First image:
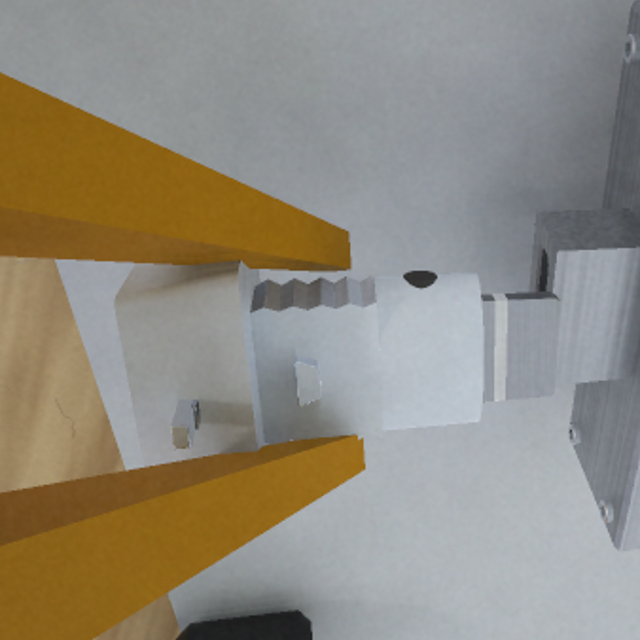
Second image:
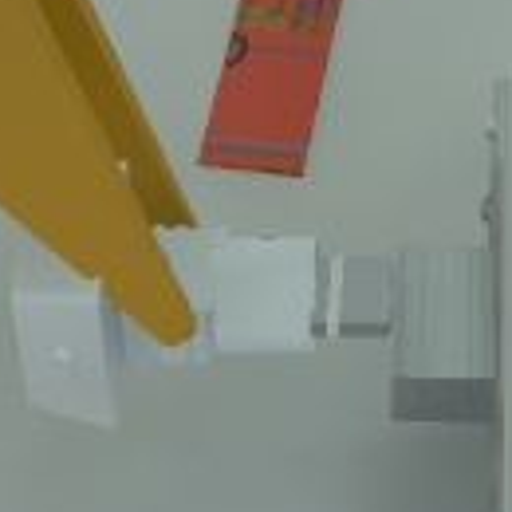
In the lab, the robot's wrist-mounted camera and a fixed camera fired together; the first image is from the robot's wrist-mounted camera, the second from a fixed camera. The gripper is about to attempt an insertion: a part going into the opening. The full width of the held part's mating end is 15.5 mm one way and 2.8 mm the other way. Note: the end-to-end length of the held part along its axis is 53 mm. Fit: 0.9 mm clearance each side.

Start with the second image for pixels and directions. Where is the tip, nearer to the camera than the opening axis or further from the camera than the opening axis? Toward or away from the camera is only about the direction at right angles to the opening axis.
Nearer
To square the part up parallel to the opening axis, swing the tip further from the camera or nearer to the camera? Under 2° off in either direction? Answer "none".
none
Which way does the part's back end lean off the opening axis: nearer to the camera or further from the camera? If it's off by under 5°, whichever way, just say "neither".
neither
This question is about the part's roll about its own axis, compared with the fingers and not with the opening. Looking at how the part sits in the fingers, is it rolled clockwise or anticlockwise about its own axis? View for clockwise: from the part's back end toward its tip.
Clockwise
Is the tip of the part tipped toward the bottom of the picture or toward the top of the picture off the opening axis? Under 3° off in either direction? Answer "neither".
neither
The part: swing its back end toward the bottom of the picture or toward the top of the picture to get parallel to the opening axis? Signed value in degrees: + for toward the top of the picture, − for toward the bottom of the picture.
0.5
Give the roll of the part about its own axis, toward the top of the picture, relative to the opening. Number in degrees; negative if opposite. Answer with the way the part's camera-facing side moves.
13.3
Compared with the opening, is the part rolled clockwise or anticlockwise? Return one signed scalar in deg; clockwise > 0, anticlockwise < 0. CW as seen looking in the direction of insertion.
-13.3
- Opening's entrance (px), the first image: (539, 301)
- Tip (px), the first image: (554, 344)
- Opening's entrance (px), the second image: (393, 332)
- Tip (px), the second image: (391, 295)
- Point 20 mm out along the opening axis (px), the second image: (261, 329)
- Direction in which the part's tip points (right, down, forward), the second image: [1.00, 0.01, 0.00]
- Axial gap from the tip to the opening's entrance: 0 mm
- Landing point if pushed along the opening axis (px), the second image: (393, 295)
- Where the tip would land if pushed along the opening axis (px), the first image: (556, 344)
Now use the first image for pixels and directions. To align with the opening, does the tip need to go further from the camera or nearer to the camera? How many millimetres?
Further, 8 mm
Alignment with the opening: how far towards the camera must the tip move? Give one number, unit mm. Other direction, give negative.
-8
